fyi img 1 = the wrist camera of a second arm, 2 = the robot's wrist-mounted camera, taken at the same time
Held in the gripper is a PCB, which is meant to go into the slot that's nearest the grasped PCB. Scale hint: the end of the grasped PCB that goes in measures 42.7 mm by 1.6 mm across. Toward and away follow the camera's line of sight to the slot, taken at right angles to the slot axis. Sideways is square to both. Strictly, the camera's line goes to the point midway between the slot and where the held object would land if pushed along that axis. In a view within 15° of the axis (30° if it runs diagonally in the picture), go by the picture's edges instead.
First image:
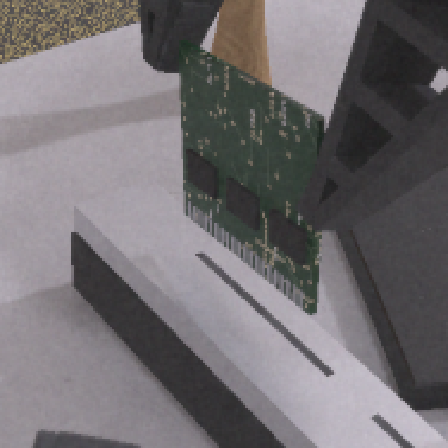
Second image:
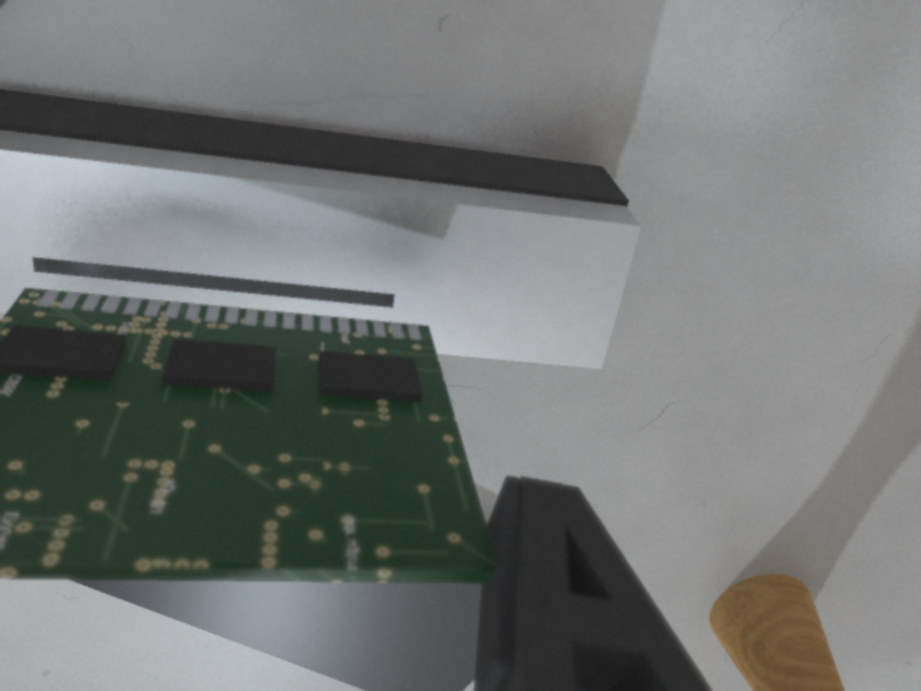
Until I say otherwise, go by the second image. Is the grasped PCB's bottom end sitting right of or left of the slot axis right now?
right

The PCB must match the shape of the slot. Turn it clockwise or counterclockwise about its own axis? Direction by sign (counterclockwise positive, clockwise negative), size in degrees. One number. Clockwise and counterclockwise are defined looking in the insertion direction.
3
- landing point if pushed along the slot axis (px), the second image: [255, 275]

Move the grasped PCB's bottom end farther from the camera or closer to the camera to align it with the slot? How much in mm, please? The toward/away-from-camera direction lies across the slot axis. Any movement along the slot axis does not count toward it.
3.0 mm farther

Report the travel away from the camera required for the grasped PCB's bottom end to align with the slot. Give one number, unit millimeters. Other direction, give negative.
3.0
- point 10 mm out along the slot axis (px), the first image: [266, 270]
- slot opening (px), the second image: [218, 283]
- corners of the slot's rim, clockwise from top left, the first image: [195, 254], [202, 251], [335, 373], [327, 377]
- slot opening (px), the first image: [261, 310]
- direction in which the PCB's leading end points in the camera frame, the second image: [-0.17, -0.49, 0.85]
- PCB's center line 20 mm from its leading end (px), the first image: [246, 168]

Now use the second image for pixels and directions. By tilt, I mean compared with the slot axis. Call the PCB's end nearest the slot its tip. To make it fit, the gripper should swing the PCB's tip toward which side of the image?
Right

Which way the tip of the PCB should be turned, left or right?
It should be turned to the right.
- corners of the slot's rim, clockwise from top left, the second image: [32, 256], [394, 294], [393, 307], [34, 271]
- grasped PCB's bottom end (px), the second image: [239, 313]
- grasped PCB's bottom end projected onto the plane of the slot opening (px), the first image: [241, 300]
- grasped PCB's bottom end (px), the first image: [246, 260]

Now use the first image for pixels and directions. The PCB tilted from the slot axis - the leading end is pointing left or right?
right

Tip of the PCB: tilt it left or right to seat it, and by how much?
Left by 5°
